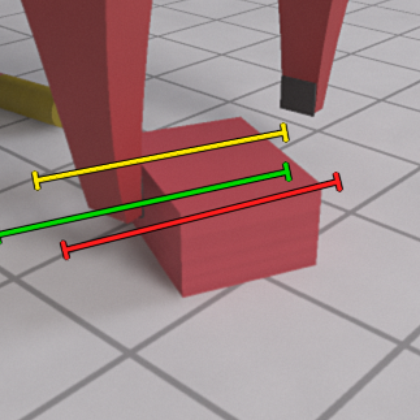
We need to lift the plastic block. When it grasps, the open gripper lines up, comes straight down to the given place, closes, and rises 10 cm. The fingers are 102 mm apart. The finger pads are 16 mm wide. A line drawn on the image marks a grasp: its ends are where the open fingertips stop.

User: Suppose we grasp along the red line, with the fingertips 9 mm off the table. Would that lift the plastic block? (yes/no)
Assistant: yes
